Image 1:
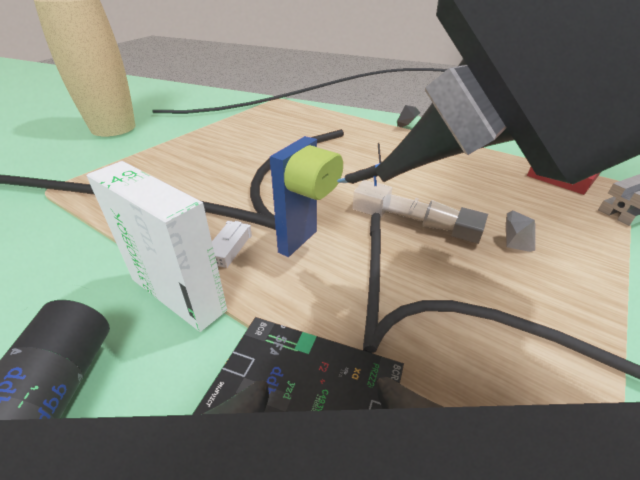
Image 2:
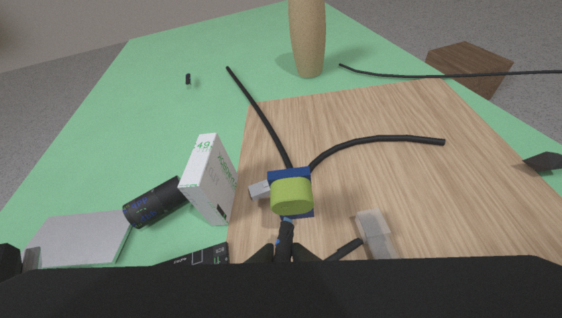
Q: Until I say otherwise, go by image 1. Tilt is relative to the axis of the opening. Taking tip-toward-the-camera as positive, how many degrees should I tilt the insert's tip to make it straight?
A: 22 degrees
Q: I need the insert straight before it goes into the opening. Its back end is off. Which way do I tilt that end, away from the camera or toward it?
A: Away from the camera.
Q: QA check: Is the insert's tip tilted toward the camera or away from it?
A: The tip is tilted 22° away from the camera.
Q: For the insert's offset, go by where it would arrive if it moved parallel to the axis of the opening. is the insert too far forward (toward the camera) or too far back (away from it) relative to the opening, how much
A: too far back, 1.3 mm
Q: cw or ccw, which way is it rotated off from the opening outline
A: cw
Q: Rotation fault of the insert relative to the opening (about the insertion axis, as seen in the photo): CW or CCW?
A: CW
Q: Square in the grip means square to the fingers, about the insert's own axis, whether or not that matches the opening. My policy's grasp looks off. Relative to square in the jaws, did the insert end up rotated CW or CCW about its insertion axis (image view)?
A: CW
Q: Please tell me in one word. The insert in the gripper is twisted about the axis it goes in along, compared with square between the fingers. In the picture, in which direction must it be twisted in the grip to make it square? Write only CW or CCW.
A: CCW
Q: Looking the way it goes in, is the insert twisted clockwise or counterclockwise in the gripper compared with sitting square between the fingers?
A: It's twisted clockwise in the gripper.
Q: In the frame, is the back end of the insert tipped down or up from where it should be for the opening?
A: up
